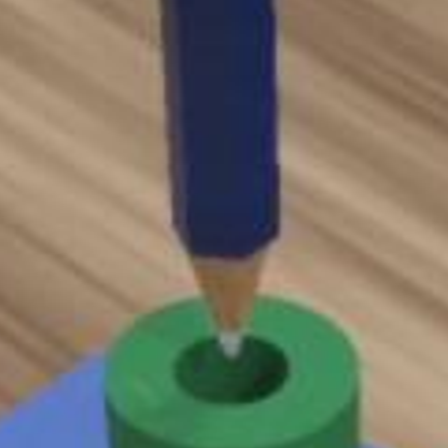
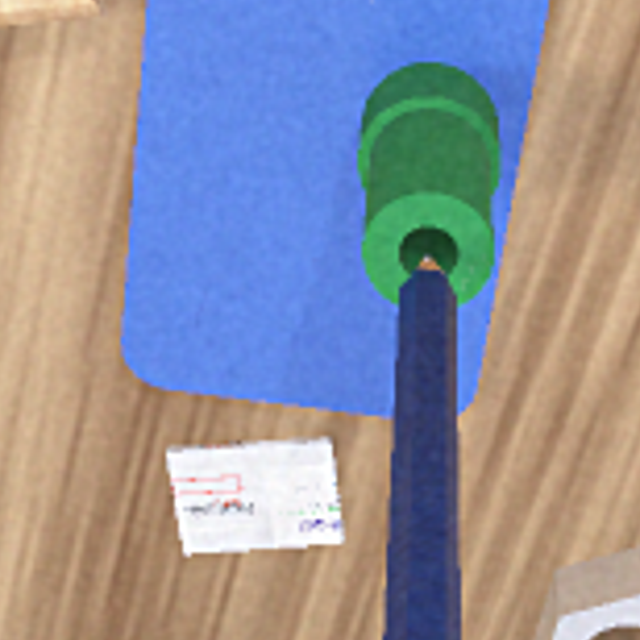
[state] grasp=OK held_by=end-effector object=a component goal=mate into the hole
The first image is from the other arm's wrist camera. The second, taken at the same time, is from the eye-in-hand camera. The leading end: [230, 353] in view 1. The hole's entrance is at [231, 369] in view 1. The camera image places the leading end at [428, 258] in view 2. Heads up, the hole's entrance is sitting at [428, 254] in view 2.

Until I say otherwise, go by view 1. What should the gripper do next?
It's lined up and straight, so guide it straight in.
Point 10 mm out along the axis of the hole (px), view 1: [227, 263]
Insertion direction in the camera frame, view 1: [0.00, 0.71, 0.71]
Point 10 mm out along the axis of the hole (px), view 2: [428, 282]
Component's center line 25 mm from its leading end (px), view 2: [427, 335]
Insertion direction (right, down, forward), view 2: [-0.09, -0.50, 0.86]
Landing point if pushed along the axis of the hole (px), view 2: [428, 254]
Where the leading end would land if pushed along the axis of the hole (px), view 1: [231, 368]
